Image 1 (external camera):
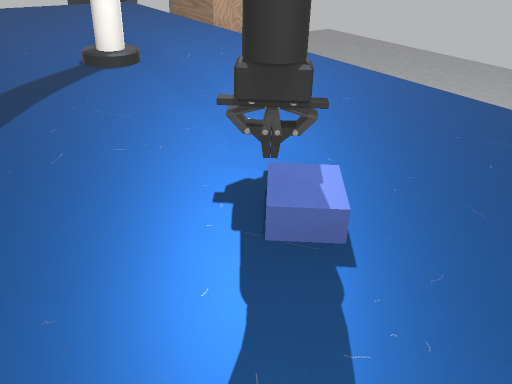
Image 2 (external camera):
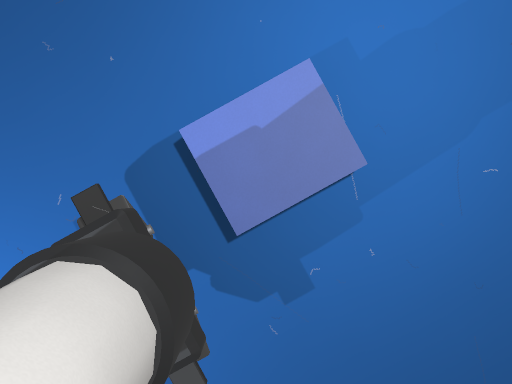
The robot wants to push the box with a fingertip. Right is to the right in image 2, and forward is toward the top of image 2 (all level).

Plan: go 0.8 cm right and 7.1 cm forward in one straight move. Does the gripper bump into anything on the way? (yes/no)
yes
